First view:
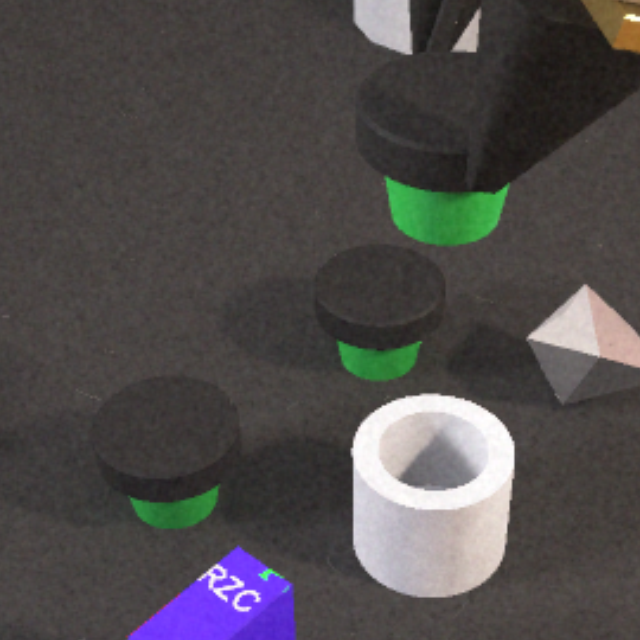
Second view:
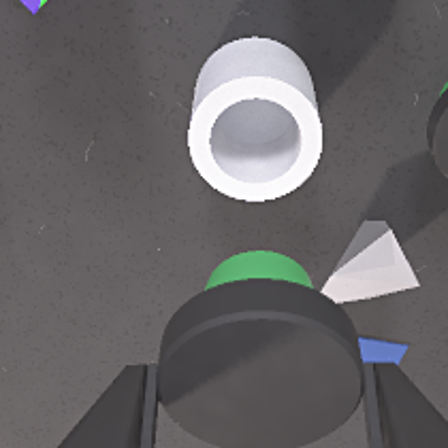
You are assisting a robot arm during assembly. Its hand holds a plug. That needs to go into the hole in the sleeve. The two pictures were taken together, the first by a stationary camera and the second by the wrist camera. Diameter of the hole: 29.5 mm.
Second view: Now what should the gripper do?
It's lined up and straight, so slide it straight in.
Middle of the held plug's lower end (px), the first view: (445, 212)
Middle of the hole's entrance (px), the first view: (433, 449)
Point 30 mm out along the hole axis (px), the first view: (437, 364)
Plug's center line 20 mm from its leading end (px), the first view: (449, 137)
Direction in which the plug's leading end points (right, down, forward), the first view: [0.01, 0.73, 0.68]
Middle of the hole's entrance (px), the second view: (255, 142)
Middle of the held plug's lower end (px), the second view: (259, 293)
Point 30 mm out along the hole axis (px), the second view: (256, 191)
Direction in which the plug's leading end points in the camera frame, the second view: [-0.01, -0.66, 0.75]
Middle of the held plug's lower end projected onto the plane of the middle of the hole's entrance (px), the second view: (255, 142)
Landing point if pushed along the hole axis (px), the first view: (433, 449)

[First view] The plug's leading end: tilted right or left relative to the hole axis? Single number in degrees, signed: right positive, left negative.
-0.1
